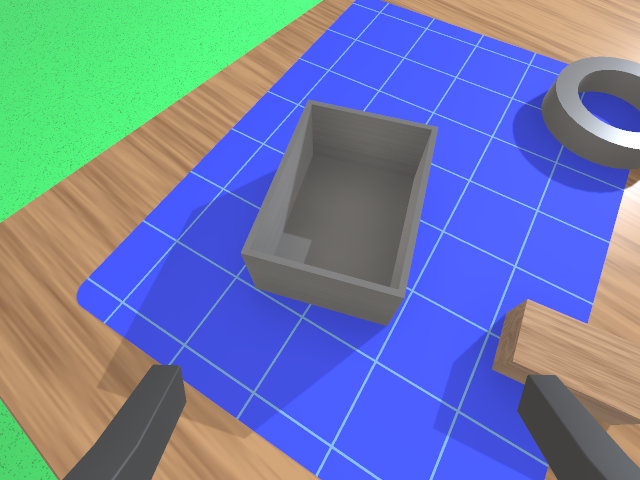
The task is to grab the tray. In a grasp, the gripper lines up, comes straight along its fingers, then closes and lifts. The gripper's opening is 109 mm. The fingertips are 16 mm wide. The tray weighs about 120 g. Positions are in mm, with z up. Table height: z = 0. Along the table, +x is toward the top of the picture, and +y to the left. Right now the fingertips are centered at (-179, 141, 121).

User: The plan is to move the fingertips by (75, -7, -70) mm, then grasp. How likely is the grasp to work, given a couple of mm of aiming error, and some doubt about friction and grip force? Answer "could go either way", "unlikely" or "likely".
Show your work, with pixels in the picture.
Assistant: Open fingertips: (256, 261) and (442, 266)
Their height above the table: 51 mm
Way in: a finger hits the tray at (254, 256).
Answer: unlikely
